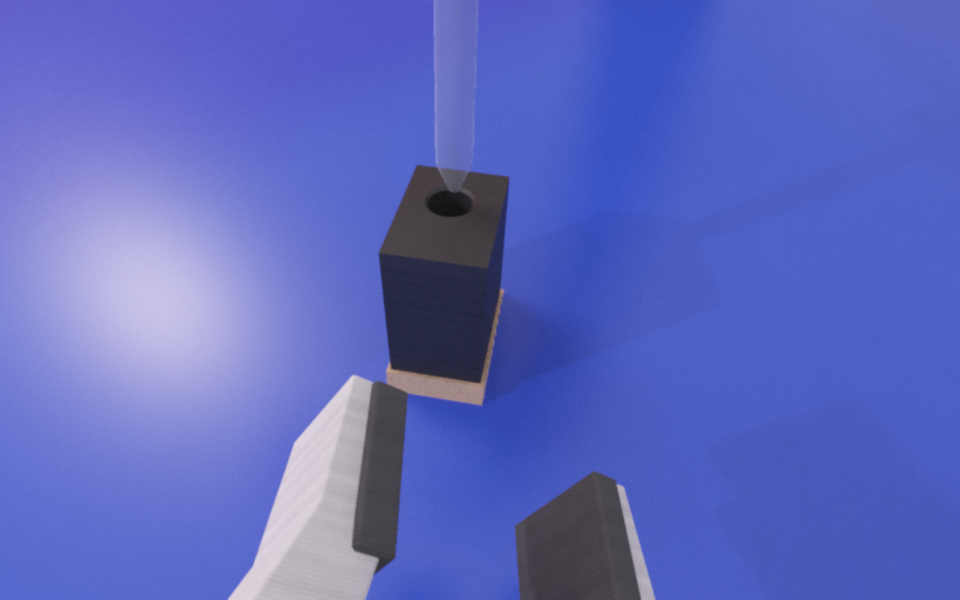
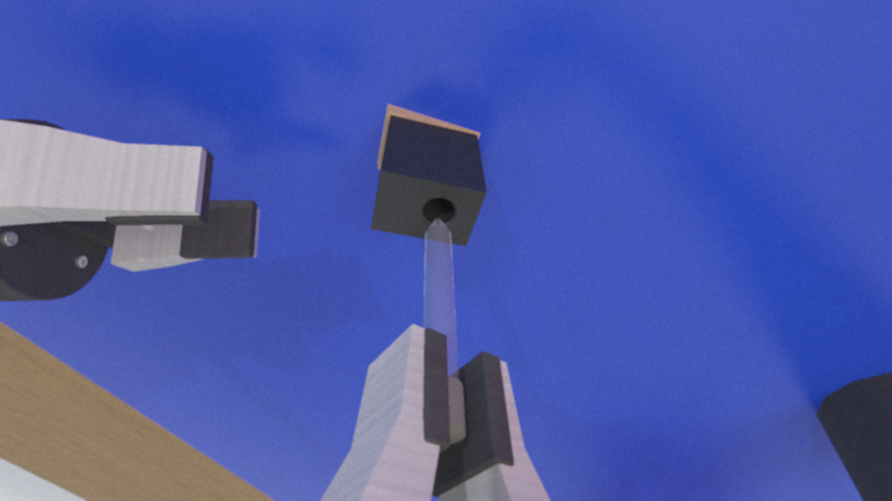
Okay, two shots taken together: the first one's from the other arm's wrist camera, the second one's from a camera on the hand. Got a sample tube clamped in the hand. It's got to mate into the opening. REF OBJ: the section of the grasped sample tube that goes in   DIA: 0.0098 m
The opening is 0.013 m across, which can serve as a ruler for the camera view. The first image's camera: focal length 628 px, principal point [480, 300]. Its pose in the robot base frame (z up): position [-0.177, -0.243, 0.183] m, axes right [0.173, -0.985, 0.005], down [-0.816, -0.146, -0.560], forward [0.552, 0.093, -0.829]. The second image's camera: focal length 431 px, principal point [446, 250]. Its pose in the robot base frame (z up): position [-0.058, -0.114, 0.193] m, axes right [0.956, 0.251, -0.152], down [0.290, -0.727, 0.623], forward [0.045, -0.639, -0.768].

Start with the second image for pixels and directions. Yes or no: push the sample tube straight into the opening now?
Yes. It's lined up and straight, so guide it straight in.
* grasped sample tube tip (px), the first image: [453, 189]
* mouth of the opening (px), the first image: [450, 201]
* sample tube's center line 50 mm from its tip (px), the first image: [456, 3]
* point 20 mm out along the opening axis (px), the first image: [450, 138]
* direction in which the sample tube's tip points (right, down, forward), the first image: [-0.04, 0.70, 0.71]
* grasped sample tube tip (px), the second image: [437, 221]
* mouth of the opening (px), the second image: [439, 212]
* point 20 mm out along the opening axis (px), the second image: [439, 245]
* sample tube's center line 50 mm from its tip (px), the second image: [439, 320]
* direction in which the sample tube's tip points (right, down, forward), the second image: [-0.03, -0.67, 0.74]
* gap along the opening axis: 4.2 mm
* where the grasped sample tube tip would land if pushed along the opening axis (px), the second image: [437, 214]
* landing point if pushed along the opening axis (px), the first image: [453, 202]

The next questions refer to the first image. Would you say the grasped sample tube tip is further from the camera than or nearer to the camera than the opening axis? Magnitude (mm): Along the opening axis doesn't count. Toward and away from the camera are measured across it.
nearer, 0.5 mm
